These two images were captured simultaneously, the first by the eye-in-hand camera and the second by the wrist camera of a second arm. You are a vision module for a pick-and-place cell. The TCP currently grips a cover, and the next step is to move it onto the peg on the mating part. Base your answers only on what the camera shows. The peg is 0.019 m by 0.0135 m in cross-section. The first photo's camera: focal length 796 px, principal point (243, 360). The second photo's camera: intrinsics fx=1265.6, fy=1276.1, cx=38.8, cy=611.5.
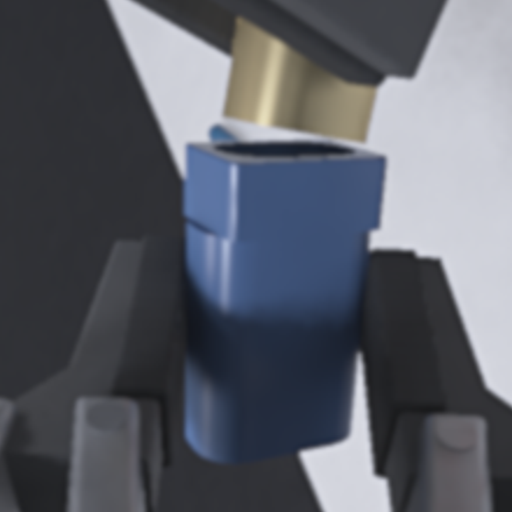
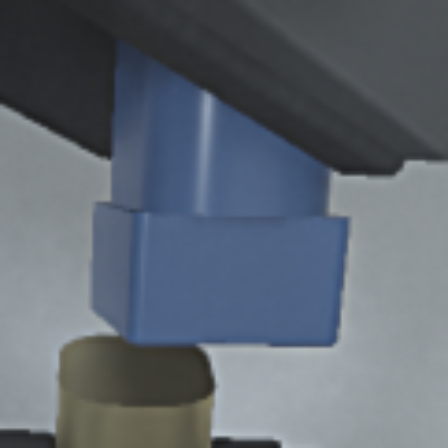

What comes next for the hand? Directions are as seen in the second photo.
Swing the cover's rear end 10 degrees towards the camera, pivoting on its leading end. Roll it 8 degrees clockwise, as seen from its rear end. Shift the cover 6 mm left and 4 mm towards the camera. Then guide it straight on.
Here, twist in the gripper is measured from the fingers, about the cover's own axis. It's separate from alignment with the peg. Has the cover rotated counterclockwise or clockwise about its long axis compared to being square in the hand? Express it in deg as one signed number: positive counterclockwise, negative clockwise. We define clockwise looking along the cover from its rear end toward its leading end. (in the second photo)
-25
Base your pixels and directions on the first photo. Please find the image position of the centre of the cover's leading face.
(284, 148)
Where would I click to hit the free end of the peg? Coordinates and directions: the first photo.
(294, 130)
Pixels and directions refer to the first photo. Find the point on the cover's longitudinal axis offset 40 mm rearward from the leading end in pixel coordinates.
(270, 411)
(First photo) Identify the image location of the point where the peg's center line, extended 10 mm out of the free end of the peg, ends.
(279, 208)
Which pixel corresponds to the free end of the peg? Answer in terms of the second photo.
(135, 367)
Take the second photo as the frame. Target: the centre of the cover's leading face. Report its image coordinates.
(203, 327)
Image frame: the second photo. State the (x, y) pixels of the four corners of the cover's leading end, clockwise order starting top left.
(87, 310), (265, 312), (342, 347), (128, 345)
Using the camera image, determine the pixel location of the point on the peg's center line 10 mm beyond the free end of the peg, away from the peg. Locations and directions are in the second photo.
(142, 252)
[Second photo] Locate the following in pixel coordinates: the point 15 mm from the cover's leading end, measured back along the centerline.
(216, 146)
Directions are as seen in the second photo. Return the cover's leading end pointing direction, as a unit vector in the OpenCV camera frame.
[-0.03, 0.94, 0.34]
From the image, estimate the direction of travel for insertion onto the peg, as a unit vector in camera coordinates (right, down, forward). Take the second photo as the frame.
[-0.02, 0.87, 0.50]
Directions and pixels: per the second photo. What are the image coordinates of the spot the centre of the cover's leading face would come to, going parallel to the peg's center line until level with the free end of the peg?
(201, 357)
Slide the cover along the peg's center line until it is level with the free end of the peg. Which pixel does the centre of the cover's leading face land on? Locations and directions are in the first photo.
(288, 128)
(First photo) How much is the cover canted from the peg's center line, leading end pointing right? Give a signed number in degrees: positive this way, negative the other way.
-8
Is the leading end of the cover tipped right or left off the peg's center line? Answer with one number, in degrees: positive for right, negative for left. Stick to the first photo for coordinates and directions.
-8
